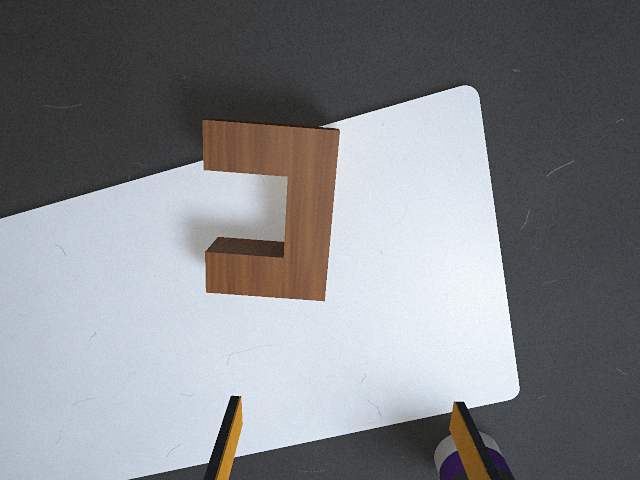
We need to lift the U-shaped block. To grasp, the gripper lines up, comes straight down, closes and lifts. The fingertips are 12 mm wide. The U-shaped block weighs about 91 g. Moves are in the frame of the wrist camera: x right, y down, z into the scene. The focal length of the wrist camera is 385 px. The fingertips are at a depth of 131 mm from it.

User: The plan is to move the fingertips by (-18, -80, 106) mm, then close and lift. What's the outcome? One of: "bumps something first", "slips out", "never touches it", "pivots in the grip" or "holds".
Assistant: holds
